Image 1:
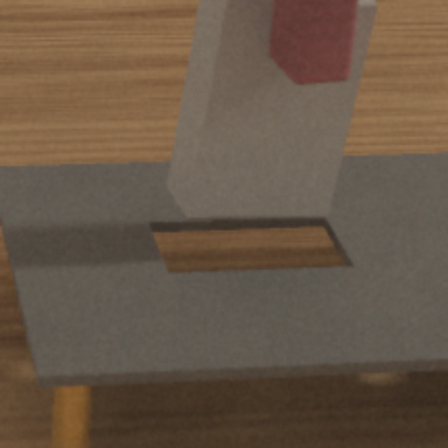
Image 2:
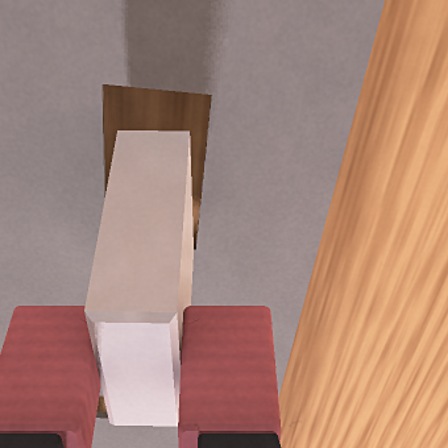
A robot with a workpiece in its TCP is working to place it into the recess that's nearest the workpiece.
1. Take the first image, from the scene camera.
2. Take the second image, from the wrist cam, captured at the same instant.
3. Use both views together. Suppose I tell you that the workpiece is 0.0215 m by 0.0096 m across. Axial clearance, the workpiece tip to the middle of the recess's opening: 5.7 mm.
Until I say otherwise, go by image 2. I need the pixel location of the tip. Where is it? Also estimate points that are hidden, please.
(159, 192)
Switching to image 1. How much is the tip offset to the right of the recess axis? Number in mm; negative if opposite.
-1.1
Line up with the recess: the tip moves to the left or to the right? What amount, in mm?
1.1 mm right
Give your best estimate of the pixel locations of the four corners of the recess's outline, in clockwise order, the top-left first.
(148, 222), (324, 216), (354, 266), (168, 273)
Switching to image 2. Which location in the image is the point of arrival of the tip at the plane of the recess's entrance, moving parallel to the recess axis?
(161, 171)
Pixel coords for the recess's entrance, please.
(153, 175)
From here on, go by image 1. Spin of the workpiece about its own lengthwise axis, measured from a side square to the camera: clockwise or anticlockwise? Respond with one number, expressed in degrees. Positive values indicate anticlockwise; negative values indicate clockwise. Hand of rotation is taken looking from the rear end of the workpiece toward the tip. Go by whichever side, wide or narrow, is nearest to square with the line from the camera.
24.6
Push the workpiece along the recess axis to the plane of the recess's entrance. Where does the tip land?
(241, 240)
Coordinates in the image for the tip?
(245, 206)
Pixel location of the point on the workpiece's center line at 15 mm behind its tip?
(265, 111)
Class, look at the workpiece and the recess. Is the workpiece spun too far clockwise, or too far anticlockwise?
anticlockwise
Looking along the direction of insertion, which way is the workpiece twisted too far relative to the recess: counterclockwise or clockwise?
counterclockwise
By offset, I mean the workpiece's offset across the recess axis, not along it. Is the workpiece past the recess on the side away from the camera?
Yes
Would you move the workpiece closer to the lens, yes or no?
Yes
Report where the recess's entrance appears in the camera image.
(249, 243)
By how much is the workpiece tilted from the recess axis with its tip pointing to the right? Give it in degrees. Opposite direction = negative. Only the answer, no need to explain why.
-4.9
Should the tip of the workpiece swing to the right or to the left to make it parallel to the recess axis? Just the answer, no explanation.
right
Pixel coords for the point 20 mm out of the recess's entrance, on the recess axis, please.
(262, 119)
